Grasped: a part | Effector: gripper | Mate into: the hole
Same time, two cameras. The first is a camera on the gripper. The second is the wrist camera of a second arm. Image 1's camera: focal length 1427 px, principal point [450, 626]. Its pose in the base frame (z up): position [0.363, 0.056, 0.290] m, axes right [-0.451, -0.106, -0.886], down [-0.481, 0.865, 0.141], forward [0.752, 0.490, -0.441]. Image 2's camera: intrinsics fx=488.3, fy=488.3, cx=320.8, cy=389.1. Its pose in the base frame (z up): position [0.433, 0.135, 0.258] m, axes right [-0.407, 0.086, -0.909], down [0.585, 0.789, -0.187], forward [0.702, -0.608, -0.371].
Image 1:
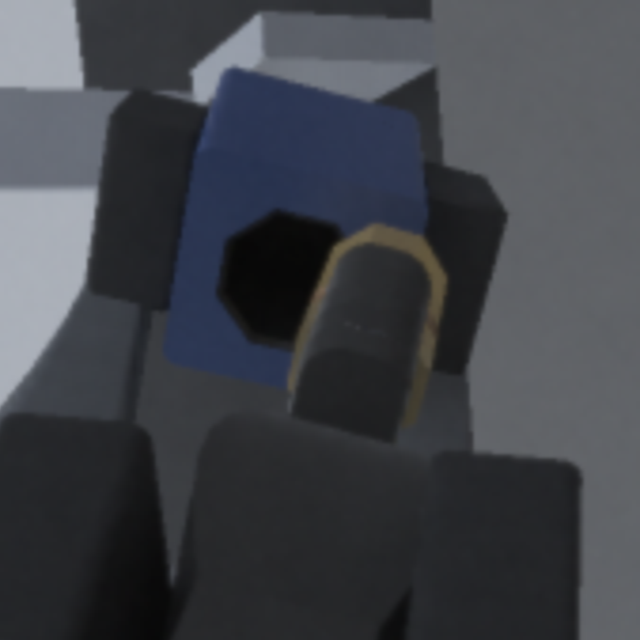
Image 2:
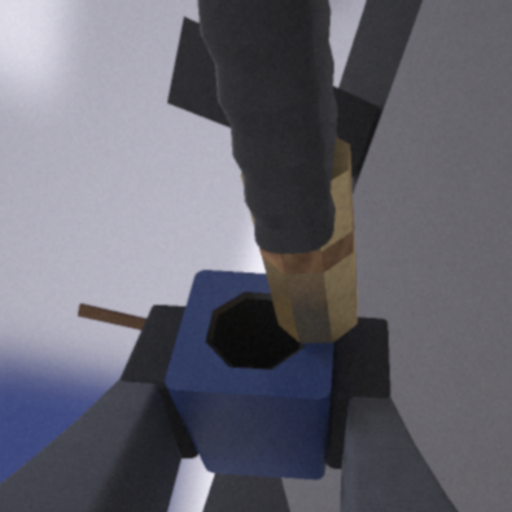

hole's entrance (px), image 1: [292, 284]
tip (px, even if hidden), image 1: [385, 282]
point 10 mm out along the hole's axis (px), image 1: [286, 333]
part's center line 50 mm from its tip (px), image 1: [297, 588]
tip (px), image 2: [319, 314]
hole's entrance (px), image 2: [257, 328]
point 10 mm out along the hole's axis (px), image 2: [248, 270]
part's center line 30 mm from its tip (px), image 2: [278, 45]
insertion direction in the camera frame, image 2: [-0.02, 0.53, 0.85]
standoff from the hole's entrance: 0.7 mm
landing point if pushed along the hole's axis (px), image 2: [318, 318]
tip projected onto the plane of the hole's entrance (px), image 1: [385, 279]
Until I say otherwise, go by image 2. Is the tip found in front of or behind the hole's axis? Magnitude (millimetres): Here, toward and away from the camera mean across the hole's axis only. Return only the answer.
behind, 1.2 mm
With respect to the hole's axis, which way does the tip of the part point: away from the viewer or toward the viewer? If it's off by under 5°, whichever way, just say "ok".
ok
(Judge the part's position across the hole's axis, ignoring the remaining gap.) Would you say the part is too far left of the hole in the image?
No
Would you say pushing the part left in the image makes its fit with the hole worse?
No
